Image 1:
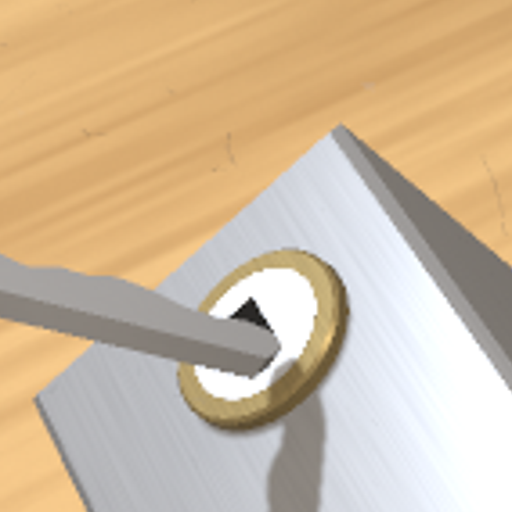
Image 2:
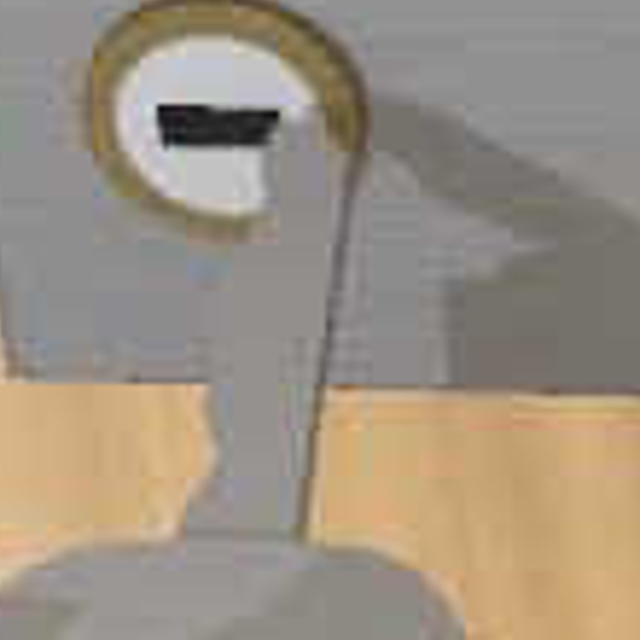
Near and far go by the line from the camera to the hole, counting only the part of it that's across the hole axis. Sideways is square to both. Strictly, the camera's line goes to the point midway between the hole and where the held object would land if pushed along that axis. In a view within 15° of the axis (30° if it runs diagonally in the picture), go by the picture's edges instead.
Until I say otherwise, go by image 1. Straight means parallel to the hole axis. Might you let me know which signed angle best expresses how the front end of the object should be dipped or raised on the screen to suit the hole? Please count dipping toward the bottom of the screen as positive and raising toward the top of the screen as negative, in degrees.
+16°

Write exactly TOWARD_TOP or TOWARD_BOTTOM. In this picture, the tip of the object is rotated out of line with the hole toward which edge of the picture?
TOWARD_TOP

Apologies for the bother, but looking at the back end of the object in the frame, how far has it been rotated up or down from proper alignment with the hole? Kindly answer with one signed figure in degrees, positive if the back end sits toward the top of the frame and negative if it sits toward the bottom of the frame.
-16°

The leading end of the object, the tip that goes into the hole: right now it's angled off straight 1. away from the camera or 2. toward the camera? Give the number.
2

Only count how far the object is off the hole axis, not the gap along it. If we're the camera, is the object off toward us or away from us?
toward us

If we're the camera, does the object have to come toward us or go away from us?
away from us
